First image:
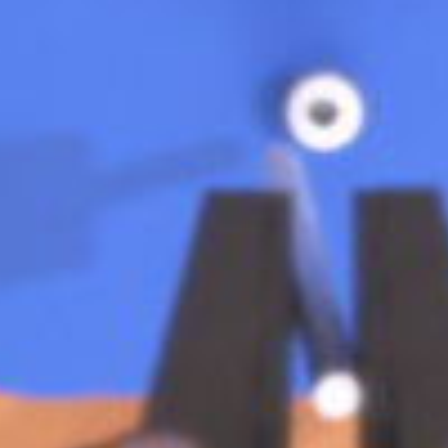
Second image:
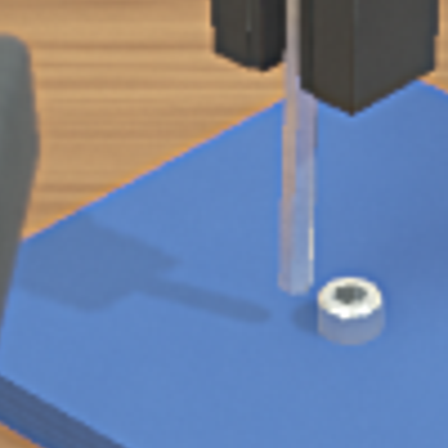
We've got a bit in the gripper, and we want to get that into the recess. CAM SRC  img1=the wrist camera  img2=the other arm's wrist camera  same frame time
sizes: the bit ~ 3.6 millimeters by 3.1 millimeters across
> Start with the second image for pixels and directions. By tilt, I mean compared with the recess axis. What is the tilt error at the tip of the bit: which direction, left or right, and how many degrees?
Left, 3°
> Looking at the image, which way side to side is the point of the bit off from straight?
Left
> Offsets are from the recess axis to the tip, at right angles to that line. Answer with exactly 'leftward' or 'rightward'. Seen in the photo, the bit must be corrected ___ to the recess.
rightward
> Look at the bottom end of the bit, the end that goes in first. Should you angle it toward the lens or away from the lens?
toward
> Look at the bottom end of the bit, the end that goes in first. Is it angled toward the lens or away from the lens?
away
